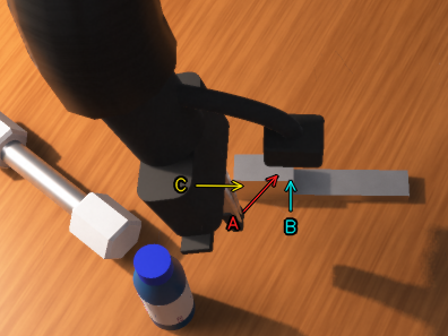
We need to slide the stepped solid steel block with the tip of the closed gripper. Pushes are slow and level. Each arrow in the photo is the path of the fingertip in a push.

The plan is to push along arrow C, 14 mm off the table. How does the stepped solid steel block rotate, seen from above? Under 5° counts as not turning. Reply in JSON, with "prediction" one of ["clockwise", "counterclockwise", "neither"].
{"prediction": "neither"}
